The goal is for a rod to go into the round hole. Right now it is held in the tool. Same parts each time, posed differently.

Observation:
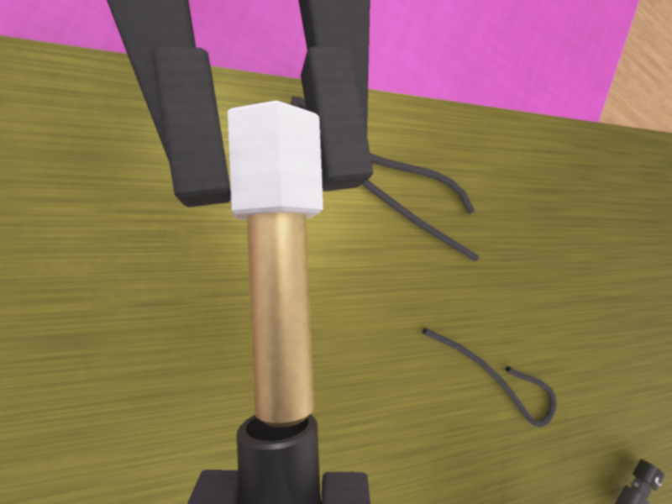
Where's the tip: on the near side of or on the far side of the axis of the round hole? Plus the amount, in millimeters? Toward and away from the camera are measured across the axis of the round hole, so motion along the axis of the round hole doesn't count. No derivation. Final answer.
far side, 1 mm
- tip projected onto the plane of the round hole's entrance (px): (285, 421)

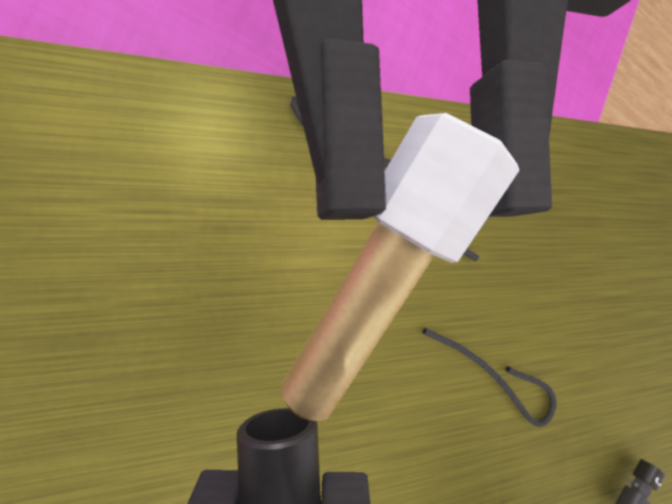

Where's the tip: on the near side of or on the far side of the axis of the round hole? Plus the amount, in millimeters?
far side, 2 mm
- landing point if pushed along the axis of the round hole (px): (303, 416)

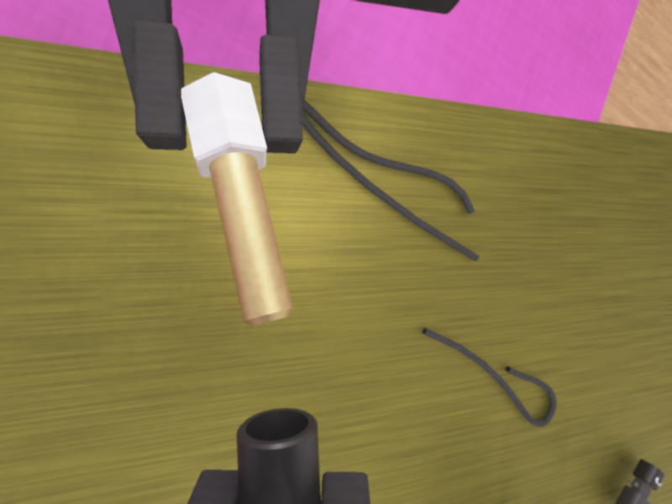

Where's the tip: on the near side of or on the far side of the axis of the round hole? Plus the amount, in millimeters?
far side, 9 mm
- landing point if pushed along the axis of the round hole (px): (273, 398)

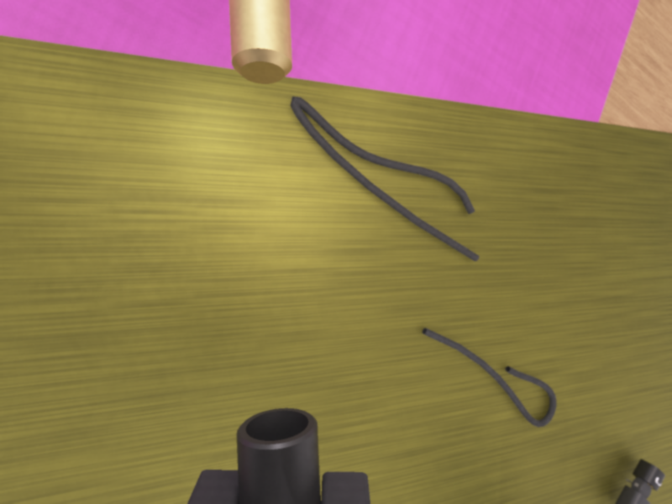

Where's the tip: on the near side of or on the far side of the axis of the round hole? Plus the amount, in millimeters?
0 mm
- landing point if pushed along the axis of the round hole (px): (277, 424)
